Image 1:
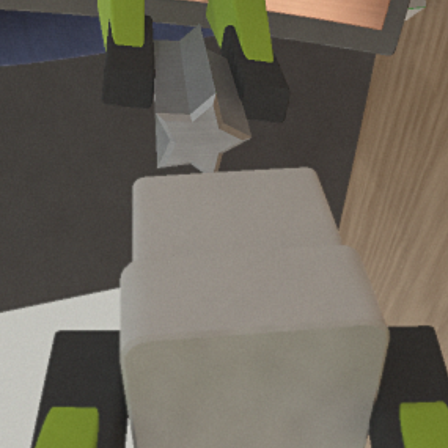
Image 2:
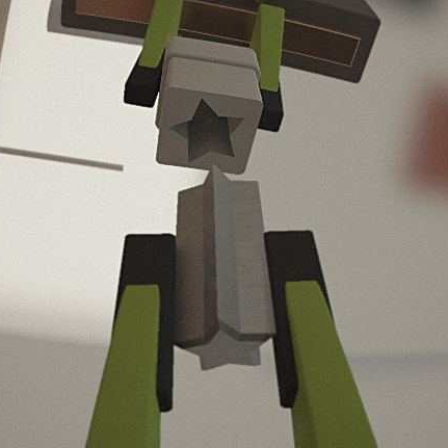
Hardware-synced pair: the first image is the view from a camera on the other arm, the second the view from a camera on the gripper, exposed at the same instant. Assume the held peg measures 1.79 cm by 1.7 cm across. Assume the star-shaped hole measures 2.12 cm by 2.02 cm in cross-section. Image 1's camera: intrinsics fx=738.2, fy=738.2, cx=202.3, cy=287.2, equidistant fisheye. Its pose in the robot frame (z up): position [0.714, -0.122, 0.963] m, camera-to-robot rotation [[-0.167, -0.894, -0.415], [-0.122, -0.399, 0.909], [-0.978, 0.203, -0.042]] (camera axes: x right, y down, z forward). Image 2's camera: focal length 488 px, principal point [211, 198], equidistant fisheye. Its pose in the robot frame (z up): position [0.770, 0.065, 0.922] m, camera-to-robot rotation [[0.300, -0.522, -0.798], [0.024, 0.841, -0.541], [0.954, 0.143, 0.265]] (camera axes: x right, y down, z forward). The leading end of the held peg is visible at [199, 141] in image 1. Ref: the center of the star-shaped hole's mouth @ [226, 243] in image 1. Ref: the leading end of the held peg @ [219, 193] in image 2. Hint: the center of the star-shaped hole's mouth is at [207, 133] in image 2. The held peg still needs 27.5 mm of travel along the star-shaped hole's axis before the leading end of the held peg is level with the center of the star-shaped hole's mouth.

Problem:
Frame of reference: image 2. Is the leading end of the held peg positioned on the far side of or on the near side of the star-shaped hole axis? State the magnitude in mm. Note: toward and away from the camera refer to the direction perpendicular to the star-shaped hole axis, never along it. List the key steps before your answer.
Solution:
Image 2: tip at [219, 193], star-shaped hole at [207, 133]
Image 1: tip at [199, 141], star-shaped hole at [226, 243]
Let g be the gap along the axis, d the offset away from image 2's camera, and s the offset to the right in image 2
s ≈ 2.2 mm
In image 2 it looks 13.5 mm out along the axis: 0.54 g + 0.84 d - 0.01 s = 13.5
In image 1 it looks 18.5 mm out along the axis: 0.61 g - 0.74 d + 0.27 s = 18.5
Solving: g = 27.5 mm, d = -1.6 mm
Answer: near side, 1.6 mm
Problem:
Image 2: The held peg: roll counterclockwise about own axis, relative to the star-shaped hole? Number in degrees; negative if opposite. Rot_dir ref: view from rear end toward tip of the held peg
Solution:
1
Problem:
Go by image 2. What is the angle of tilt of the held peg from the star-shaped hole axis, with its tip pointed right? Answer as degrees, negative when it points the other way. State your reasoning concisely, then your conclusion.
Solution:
Tip at [219, 193]
30 mm back along its center line: [223, 302]
If it were straight, that would be at [225, 298]
The difference has a component of 1.7 px left
At about 5.51 px/mm, that's 1.7 / 5.51 = 0.3 mm
Its rear end leans asin(0.3 / 30) = 1° that way, so its tip points right
Answer: 1
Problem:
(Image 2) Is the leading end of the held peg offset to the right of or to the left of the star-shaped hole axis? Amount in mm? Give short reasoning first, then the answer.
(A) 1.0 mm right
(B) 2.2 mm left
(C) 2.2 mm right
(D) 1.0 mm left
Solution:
Tip at [219, 193], star-shaped hole at [207, 133]
Gap along the axis ≈ 27.5 mm
Pushed straight in, it lands at [215, 128]
Its miss has a component of 8.1 px right
Scale that way ≈ 3.69 px/mm
Offset = 8.1 / 3.69 = 2.2 mm
Answer: C
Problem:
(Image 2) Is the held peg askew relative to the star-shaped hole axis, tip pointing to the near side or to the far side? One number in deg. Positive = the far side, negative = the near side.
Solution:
-2
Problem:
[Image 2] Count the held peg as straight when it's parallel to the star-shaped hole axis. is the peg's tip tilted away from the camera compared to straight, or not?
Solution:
no
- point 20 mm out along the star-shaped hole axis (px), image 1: [214, 172]
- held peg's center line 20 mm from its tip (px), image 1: [192, 96]
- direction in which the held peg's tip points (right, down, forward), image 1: [0.08, 0.62, -0.78]
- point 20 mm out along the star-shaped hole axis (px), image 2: [209, 178]
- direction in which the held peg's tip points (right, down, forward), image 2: [-0.02, -0.67, 0.74]
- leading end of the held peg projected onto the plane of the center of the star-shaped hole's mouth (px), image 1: [213, 233]
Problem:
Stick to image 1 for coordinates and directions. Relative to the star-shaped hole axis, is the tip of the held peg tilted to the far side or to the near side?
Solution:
near side
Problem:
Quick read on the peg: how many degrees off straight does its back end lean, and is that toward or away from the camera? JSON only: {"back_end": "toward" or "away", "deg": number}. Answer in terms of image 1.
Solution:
{"back_end": "away", "deg": 2}
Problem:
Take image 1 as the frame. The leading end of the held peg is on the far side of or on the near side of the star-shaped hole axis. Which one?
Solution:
near side
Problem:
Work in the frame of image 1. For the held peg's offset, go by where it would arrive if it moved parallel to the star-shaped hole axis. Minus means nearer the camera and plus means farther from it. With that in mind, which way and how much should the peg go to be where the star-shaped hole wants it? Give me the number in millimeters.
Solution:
+2.1 mm
